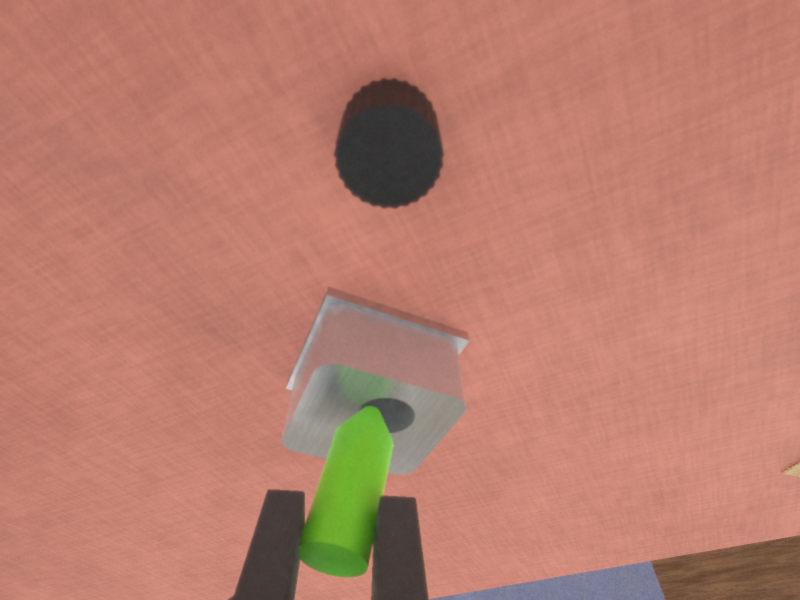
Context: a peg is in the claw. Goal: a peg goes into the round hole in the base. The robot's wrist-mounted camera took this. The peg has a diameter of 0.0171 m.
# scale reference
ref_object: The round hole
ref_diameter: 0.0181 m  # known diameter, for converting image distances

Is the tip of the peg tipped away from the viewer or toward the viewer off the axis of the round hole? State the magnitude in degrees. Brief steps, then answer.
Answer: Tip at (371, 411)
30 mm back along its center line: (346, 505)
If it were straight, that would be at (366, 508)
The difference has a component of 1.4 px toward the viewer
At about 1.91 px/mm, that's 1.4 / 1.91 = 0.7 mm
Its back end leans asin(0.7 / 30) = 1° that way, so its tip points away from the viewer
Answer: 1° away
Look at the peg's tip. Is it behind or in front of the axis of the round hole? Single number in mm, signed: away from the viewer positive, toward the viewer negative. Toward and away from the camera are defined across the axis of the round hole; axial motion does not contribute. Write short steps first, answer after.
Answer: Tip at (371, 411), round hole at (385, 416)
Gap along the axis ≈ 0.6 mm
Pushed straight in, it lands at (371, 410)
Its miss has a component of 5.7 px toward the viewer
Scale that way ≈ 2.0 px/mm
Offset = 5.7 / 2.0 = 2.8 mm
Answer: -2.8
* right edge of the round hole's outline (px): (414, 417)
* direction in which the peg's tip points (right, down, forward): [0.16, -0.61, 0.78]
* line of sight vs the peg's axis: 53°
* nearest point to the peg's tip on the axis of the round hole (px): (385, 417)
